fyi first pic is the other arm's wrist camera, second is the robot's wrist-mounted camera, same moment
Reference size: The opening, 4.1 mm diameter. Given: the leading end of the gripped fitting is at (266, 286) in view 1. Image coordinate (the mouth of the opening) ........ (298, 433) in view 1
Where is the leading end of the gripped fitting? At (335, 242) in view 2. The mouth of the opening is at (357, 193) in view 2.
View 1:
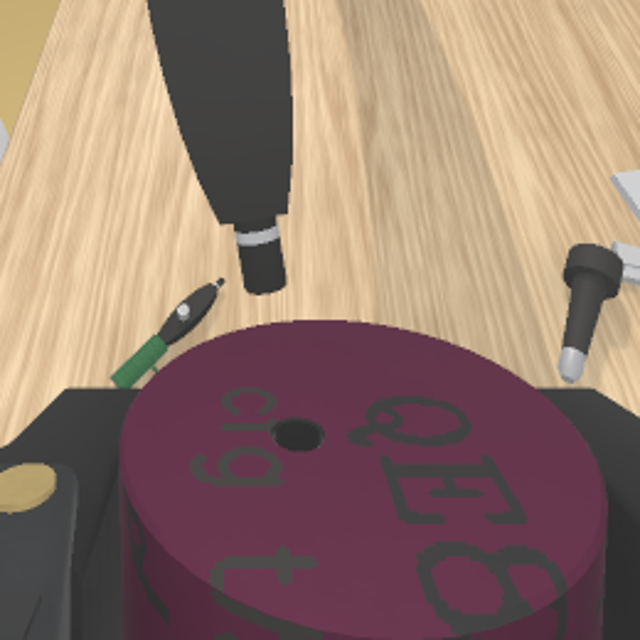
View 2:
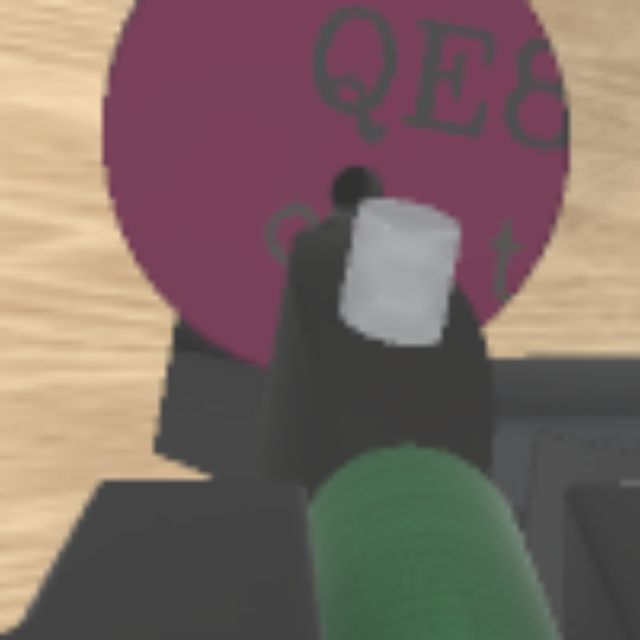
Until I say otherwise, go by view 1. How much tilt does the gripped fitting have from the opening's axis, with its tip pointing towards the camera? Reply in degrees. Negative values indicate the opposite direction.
2
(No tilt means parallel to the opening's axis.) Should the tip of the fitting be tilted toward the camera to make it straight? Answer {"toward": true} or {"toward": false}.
{"toward": false}
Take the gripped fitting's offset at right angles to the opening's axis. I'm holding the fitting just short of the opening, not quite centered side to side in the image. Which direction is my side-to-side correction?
Rightward.
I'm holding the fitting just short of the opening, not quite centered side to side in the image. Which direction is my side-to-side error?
Leftward.
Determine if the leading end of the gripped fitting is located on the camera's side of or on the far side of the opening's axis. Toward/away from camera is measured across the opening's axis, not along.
Far side
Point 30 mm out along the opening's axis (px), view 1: (300, 72)
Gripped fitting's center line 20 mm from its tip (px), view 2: (360, 350)
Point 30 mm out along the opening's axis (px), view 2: (432, 259)
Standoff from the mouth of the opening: 11.3 mm
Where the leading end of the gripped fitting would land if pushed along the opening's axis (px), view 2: (315, 219)
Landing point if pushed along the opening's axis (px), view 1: (265, 411)
